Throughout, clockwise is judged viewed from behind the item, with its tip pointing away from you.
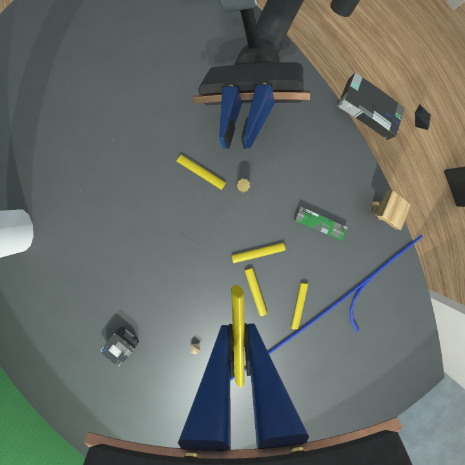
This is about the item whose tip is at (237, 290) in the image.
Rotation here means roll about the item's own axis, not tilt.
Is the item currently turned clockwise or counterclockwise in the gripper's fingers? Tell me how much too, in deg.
11° clockwise
